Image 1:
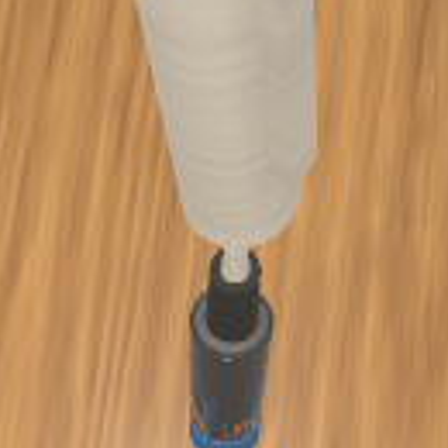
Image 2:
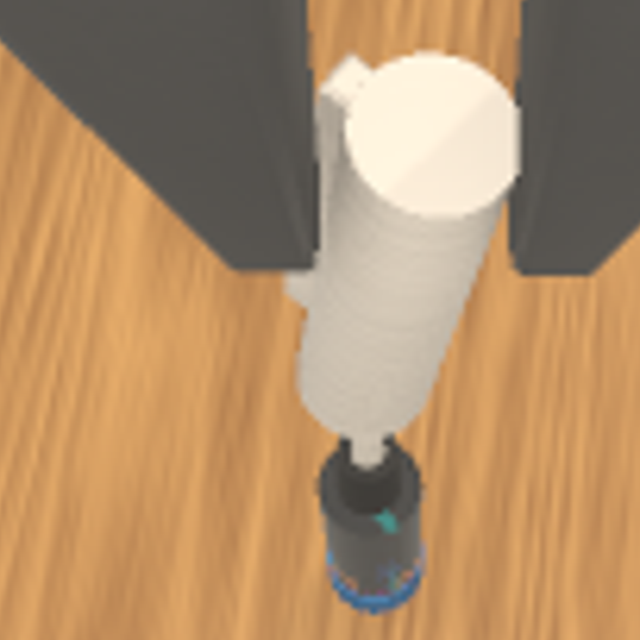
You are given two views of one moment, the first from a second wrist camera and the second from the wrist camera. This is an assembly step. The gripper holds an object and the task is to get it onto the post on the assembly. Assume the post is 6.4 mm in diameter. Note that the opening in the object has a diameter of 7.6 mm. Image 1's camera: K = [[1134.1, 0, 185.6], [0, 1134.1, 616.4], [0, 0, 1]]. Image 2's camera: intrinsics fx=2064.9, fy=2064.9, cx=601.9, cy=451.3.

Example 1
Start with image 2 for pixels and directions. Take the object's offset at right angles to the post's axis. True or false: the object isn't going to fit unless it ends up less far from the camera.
True

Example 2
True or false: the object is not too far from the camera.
False

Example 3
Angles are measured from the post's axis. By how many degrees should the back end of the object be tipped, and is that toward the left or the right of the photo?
7°, toward the left.

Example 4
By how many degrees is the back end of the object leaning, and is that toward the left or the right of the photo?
7°, toward the right.
